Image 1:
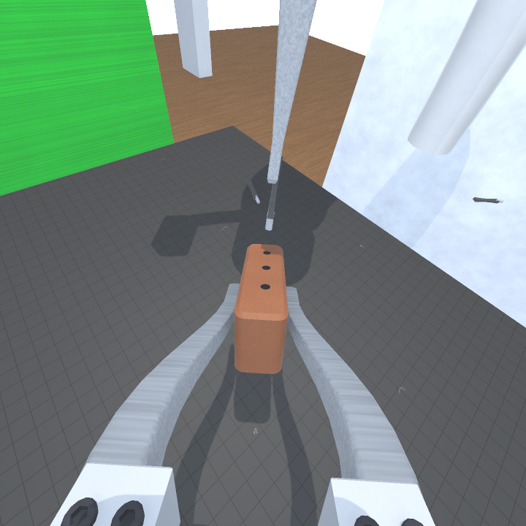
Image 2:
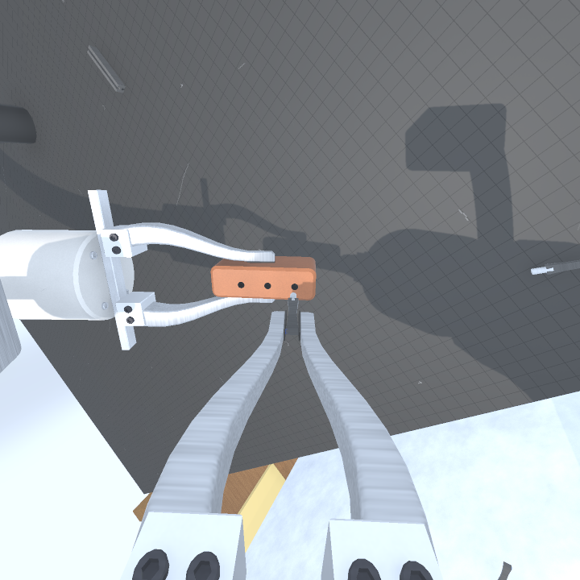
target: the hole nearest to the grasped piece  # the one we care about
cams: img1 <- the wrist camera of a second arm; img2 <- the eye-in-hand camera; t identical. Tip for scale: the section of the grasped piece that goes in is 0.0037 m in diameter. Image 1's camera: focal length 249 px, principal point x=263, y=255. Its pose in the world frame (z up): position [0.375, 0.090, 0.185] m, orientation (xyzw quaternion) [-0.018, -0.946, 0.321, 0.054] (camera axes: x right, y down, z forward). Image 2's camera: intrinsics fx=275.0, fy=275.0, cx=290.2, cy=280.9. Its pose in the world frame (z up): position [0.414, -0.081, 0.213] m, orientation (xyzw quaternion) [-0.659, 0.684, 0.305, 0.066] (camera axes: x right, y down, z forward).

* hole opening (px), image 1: x=266, y=252
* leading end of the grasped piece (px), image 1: x=268, y=229
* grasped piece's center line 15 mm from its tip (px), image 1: x=272, y=201
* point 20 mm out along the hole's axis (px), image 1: x=269, y=219
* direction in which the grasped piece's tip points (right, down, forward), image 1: [-0.13, 0.90, 0.41]
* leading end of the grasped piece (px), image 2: x=293, y=295
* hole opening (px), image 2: x=294, y=286
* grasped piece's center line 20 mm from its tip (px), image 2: x=292, y=312
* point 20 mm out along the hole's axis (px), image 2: x=292, y=299
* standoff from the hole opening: 14.2 mm
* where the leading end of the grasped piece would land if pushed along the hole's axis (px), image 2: x=294, y=286
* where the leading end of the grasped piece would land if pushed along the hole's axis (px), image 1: x=266, y=252
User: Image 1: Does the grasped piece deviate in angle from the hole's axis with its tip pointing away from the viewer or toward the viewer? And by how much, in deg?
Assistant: 2.8 degrees toward
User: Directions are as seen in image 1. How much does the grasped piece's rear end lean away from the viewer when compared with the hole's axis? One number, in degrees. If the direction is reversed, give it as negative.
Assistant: 2.8
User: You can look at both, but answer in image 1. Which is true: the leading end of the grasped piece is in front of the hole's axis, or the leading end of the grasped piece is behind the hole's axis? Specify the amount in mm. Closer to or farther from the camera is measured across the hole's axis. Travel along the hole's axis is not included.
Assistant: 0.1 mm behind
